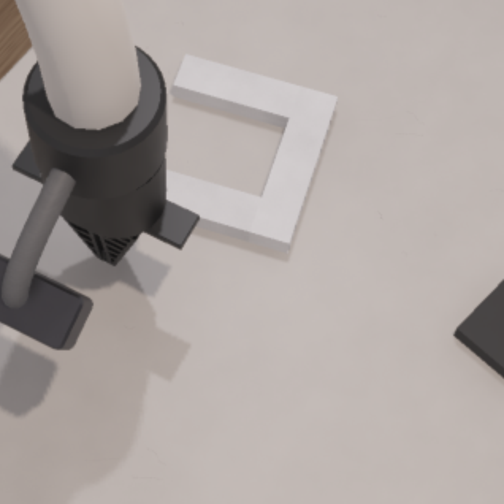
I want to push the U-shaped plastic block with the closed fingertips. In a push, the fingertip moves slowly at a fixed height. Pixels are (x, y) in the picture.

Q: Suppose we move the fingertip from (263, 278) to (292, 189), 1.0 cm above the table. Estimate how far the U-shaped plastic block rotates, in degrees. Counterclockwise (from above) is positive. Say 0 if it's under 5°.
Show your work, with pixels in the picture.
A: In the picture, it goes mostly up.
The center of mass is at (248, 154).
The push's line passes right of the center of mass.
Pushing up, right of the center of mass, turns it counterclockwise.
Answer: 18
